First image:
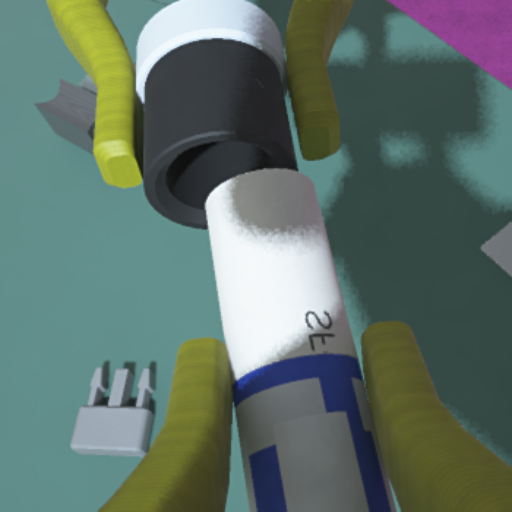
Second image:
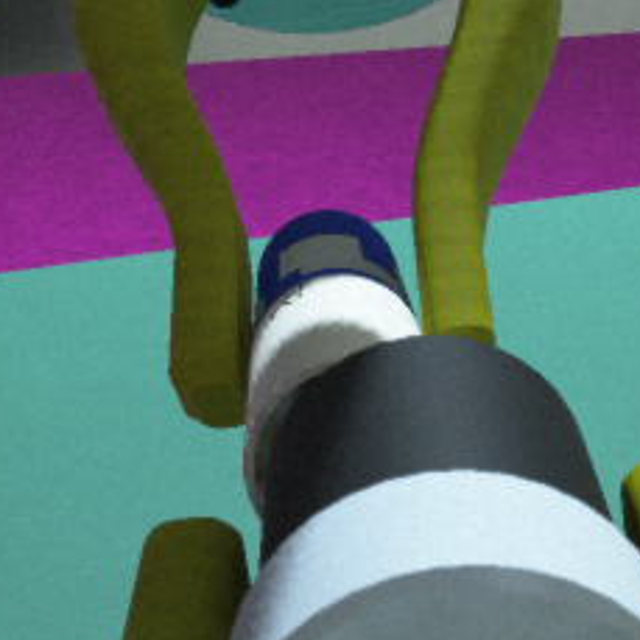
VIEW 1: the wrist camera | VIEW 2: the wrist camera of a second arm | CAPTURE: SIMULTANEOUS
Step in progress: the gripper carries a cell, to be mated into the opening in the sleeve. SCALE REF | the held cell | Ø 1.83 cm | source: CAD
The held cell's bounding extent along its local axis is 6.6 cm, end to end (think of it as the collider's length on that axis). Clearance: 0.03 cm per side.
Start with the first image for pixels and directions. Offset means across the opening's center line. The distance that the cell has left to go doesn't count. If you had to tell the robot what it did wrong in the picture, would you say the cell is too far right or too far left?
I'd say it's too far right.
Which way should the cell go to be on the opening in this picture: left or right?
left
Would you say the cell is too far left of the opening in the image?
No
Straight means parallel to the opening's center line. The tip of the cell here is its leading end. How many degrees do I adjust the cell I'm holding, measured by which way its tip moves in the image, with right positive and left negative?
3°
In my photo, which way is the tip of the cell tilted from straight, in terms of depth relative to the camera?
Toward the camera
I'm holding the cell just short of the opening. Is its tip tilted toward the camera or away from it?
Toward the camera.
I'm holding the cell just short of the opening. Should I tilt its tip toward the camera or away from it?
Away from the camera.
